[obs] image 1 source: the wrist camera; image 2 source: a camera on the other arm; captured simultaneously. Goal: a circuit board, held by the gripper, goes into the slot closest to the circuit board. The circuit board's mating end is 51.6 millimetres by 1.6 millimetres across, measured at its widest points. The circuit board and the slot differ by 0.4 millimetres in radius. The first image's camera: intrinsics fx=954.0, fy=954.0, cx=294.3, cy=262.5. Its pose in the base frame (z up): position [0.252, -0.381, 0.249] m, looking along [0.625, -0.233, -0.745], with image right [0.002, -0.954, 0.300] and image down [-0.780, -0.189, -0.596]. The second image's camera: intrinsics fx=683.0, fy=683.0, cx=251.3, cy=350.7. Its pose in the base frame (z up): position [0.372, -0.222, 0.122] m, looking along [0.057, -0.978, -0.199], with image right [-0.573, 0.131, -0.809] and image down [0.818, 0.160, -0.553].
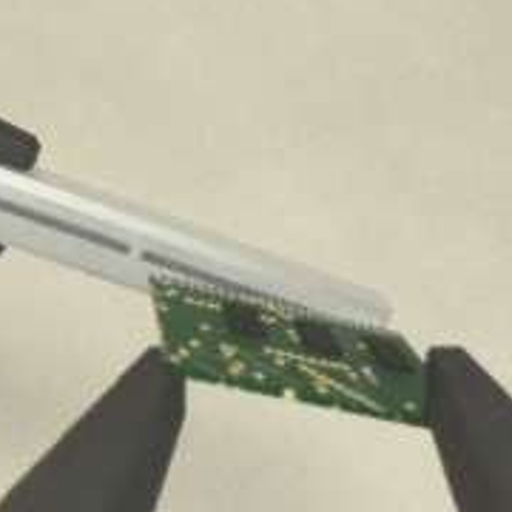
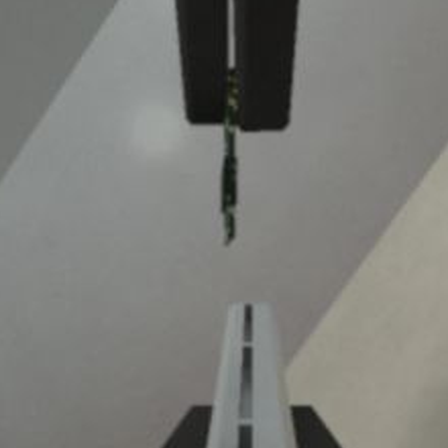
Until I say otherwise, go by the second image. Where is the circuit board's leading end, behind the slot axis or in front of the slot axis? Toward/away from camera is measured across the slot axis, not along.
Behind

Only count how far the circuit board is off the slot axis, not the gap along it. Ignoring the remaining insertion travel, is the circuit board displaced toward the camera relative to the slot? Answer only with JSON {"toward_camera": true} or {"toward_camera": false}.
{"toward_camera": false}

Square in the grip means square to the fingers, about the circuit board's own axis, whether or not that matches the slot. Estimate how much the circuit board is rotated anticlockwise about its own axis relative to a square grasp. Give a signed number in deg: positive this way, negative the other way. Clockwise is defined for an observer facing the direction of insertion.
-18.9

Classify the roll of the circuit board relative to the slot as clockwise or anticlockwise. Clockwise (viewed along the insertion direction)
Anticlockwise

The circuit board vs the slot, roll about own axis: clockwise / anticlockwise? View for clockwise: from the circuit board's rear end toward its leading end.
Anticlockwise

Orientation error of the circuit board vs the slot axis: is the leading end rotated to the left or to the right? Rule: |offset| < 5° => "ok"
ok

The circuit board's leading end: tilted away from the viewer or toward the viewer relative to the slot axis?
Toward

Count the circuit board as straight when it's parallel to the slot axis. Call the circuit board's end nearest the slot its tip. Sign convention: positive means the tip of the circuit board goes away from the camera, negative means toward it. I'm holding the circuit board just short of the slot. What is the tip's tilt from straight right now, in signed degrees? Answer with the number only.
-8.6
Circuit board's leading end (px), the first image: (278, 306)
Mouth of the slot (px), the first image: (256, 295)
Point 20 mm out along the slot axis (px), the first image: (260, 324)
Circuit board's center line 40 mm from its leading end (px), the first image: (329, 399)
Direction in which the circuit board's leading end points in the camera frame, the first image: [-0.21, -0.32, 0.93]
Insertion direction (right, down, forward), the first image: [-0.08, -0.26, 0.96]
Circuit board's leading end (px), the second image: (228, 242)
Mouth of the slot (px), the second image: (248, 321)
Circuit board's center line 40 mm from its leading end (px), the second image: (229, 100)
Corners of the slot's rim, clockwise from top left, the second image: (244, 304), (252, 304), (252, 343), (242, 343)
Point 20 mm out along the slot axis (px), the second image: (247, 254)
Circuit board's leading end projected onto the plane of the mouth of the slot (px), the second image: (229, 320)
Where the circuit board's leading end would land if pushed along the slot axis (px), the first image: (272, 274)

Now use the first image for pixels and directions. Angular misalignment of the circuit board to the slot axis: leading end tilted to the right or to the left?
Left

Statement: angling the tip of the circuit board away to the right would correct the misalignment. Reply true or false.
true
